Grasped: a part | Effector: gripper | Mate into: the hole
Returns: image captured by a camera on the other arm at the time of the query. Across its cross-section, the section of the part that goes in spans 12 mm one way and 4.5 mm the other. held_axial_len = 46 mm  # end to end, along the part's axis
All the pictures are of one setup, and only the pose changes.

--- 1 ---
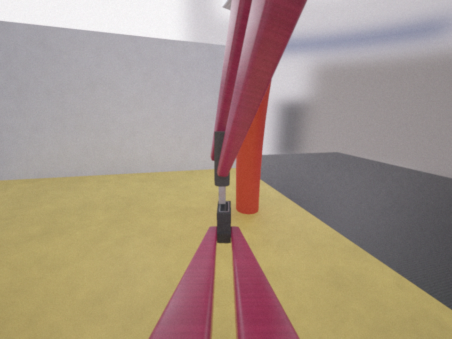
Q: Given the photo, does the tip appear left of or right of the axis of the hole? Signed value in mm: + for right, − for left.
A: -1
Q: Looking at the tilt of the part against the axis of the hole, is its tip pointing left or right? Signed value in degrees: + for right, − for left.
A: 0
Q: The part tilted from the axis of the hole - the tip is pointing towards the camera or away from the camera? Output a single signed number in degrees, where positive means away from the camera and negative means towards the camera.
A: -8
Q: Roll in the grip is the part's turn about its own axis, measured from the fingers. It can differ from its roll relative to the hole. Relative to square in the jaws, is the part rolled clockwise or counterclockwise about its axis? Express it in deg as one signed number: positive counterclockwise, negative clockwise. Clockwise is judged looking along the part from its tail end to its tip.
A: -11
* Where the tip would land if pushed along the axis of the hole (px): (221, 202)

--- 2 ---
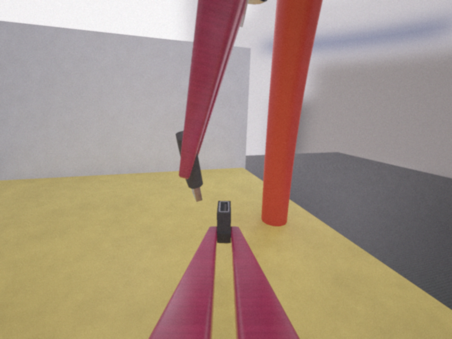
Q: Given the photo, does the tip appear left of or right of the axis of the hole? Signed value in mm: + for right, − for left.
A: -18
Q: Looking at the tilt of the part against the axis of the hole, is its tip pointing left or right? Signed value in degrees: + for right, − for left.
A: 6
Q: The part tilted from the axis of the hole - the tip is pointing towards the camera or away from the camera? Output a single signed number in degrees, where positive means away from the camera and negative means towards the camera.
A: 12
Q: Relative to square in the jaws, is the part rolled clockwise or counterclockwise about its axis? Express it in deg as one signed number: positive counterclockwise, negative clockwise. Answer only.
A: 21
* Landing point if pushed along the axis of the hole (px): (197, 198)

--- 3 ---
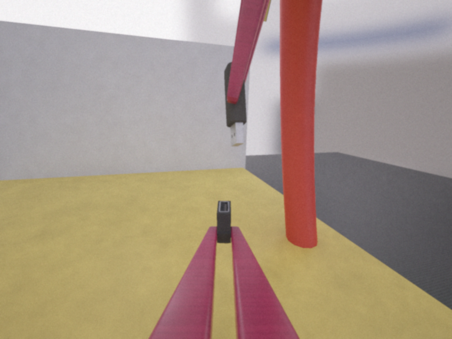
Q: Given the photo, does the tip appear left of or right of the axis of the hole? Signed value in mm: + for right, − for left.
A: 8
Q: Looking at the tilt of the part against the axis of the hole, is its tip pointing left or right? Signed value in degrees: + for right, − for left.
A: 3
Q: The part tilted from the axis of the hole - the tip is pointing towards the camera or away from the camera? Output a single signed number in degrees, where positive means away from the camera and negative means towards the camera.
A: -21
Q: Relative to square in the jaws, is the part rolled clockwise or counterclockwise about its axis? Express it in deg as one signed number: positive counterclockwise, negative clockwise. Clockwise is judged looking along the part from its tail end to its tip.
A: 15
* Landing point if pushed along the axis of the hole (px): (236, 205)

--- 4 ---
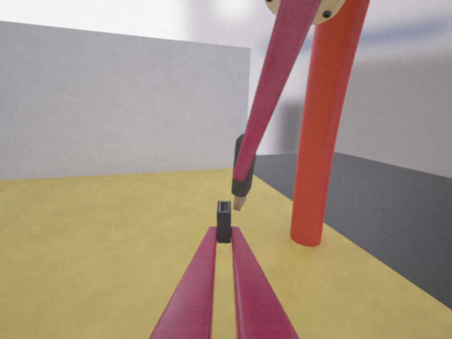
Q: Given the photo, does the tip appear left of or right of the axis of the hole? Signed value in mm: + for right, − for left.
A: 10
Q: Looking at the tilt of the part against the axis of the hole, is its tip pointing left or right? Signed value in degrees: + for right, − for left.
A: -4
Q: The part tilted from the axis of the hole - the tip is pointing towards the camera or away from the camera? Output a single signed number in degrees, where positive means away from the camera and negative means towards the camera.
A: 11
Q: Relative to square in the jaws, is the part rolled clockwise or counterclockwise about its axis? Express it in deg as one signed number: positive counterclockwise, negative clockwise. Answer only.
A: -16
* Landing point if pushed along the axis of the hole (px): (239, 206)

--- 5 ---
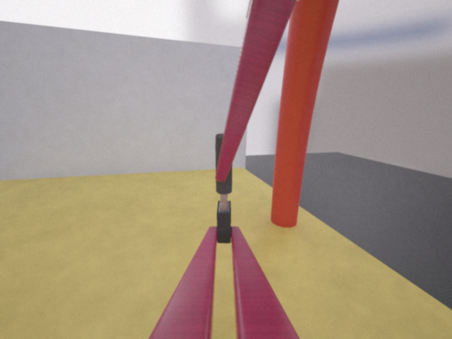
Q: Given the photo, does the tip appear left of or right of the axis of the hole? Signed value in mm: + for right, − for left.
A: 0
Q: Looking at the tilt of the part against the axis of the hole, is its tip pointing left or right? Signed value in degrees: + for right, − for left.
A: 0
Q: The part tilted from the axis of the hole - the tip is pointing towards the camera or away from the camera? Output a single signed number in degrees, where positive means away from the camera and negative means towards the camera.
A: 0
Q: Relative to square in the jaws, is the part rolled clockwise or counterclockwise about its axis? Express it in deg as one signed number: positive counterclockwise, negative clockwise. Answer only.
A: 0
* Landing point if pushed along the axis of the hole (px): (224, 206)

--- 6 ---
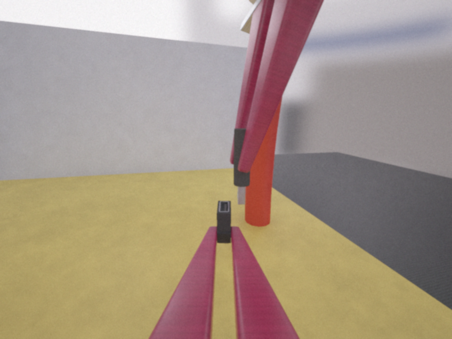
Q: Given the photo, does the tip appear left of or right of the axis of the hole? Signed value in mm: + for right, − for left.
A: 11
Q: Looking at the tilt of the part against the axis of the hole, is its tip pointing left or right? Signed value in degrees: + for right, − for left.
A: 0
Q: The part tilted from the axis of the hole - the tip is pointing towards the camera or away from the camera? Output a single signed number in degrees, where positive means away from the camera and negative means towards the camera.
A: -6
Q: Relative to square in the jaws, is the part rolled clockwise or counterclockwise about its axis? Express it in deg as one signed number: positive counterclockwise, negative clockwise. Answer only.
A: -13
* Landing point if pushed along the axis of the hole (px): (240, 206)

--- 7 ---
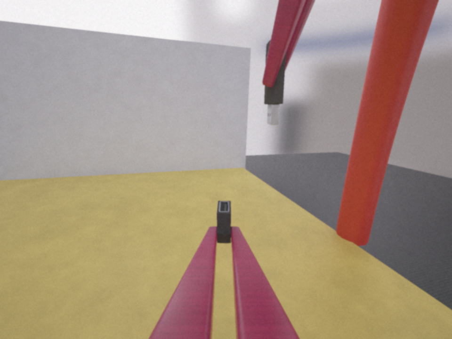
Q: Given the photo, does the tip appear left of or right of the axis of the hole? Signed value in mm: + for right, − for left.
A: 29
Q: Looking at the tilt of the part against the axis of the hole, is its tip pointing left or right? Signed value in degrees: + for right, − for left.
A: 1
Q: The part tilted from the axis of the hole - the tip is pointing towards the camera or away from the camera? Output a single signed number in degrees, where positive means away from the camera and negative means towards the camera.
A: -2
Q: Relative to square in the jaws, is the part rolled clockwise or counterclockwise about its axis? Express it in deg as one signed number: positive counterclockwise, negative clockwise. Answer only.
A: 22
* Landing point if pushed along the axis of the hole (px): (267, 195)

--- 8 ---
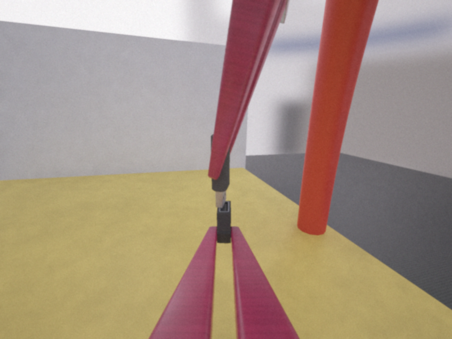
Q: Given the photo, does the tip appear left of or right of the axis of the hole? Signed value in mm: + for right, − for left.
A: -2
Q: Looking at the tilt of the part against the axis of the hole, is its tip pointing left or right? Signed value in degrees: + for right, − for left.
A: 0
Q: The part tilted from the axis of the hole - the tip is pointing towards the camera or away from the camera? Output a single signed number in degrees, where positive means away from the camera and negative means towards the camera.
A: 1
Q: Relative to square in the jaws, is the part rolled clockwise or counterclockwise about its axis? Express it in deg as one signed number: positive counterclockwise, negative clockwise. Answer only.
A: 0
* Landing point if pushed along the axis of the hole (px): (221, 203)
